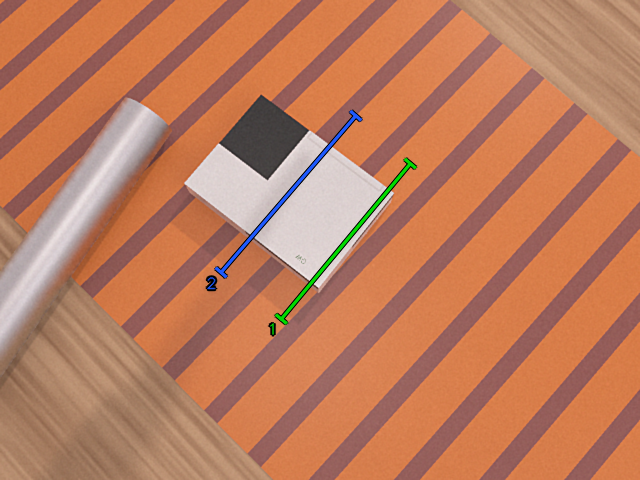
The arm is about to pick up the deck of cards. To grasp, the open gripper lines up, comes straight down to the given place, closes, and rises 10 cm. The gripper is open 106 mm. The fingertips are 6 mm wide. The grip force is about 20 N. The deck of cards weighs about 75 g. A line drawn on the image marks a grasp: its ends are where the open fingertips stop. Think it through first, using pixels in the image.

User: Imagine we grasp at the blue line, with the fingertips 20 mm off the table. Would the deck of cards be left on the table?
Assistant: Open fingertips: (221, 272) and (355, 115)
Way in: clear.
Between the pads: nothing. They close 2 mm short of it.
Answer: Yes.
